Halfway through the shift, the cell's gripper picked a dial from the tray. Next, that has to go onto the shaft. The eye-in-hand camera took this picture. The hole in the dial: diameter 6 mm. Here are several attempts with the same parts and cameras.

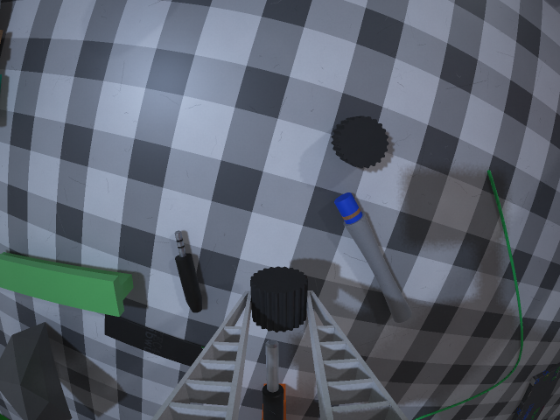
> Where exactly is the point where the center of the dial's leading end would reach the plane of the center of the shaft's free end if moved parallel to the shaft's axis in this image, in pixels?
(279, 336)

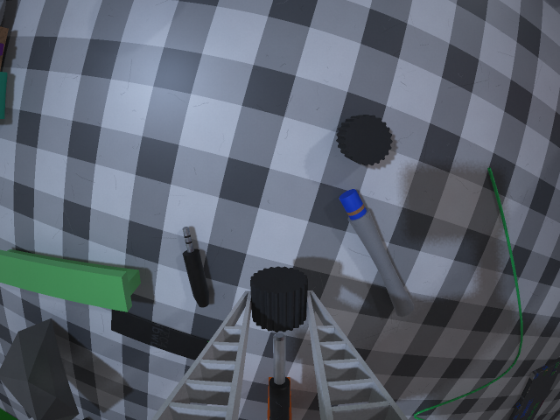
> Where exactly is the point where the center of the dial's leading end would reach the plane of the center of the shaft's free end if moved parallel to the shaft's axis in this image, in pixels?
(279, 335)

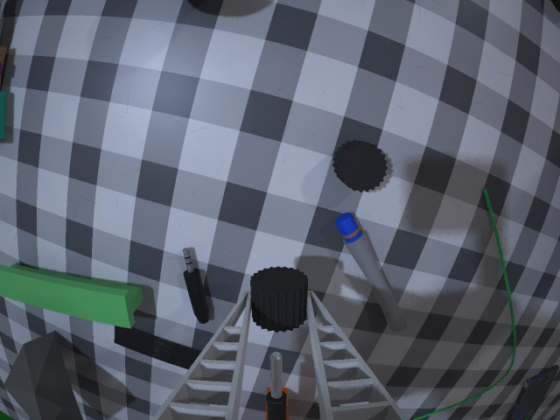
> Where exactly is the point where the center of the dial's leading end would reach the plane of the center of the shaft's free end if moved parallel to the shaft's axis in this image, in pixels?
(279, 355)
